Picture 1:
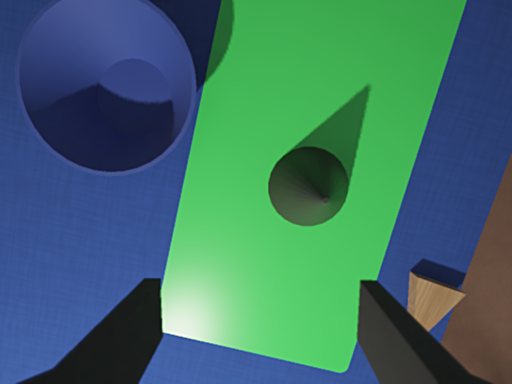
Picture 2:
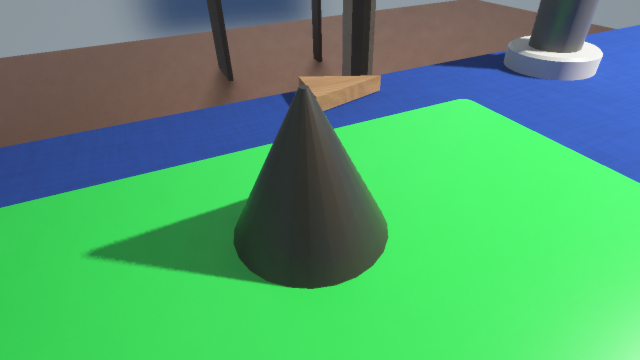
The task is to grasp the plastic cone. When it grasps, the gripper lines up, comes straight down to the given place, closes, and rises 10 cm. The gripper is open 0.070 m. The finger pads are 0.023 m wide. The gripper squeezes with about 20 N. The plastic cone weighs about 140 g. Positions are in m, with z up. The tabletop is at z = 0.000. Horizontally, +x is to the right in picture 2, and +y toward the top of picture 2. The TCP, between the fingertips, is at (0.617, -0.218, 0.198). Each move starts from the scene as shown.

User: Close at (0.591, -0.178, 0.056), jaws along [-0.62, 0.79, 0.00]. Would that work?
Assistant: No

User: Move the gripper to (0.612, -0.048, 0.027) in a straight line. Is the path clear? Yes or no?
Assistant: Yes

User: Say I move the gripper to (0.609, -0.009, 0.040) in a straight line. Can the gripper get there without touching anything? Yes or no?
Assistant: Yes
